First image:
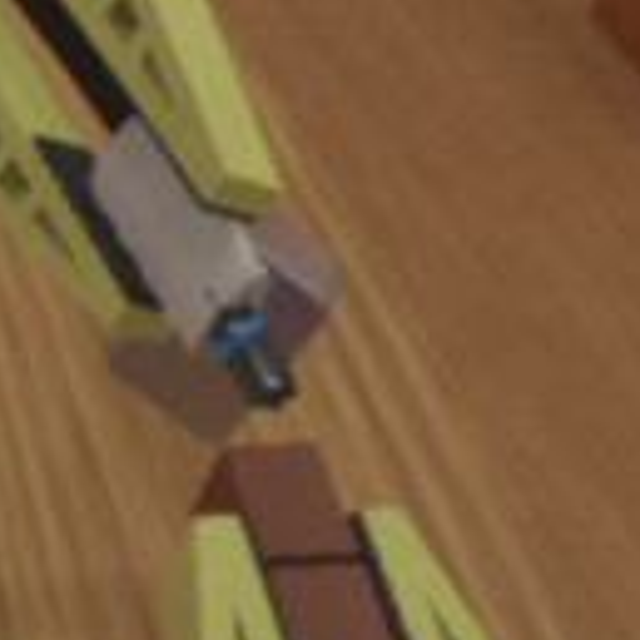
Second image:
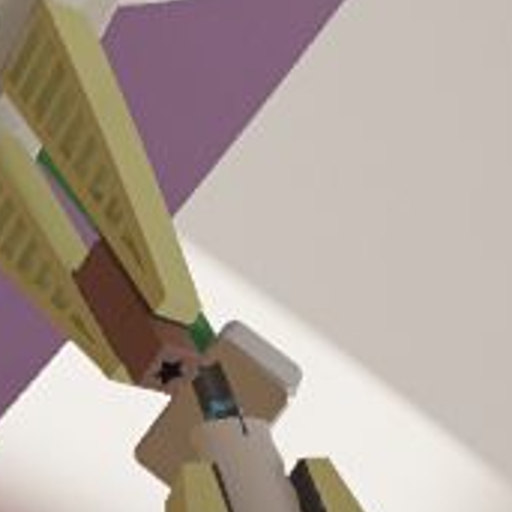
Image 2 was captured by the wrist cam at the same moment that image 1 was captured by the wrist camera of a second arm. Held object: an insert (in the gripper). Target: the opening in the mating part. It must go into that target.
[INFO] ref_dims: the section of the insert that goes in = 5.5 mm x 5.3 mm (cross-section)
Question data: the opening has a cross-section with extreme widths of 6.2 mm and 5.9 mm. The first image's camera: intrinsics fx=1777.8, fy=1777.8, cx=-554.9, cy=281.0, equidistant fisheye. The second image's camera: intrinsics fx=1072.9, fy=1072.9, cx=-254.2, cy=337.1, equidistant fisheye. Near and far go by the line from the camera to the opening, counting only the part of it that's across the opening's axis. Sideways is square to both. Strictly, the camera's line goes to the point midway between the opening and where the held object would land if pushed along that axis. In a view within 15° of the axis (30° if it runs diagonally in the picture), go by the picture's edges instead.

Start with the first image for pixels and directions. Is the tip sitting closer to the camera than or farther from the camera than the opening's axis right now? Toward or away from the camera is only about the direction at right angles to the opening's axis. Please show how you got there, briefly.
Tip at (278, 396), opening at (252, 477)
Gap along the axis ≈ 18.2 mm
Pushed straight in, it lands at (335, 547)
Its miss has a component of 96.0 px farther from the camera
Scale that way ≈ 6.1 px/mm
Offset = 96.0 / 6.1 = 15.7 mm
=> Farther
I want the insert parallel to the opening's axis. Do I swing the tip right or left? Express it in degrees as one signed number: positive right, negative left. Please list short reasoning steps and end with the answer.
Tip at (278, 396)
30 mm back along its center line: (153, 194)
If it were straight, that would be at (191, 186)
The difference has a component of 38.3 px left
At about 9.11 px/mm, that's 38.3 / 9.11 = 4.2 mm
Its tail end leans asin(4.2 / 30) = 8° that way, so its tip points right
=> -8
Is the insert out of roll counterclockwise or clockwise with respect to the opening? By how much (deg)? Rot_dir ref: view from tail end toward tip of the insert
Can't tell exactly from this view: somewhere between 5° clockwise and 27° counterclockwise. I'd look again from closer, or from another side.
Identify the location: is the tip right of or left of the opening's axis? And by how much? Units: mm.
4.8 mm right
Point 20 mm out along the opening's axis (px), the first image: (188, 306)
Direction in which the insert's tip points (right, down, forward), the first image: [0.15, 0.68, -0.72]
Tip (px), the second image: (208, 372)
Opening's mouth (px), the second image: (169, 372)
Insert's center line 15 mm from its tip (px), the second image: (238, 453)
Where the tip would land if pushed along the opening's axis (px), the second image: (161, 298)
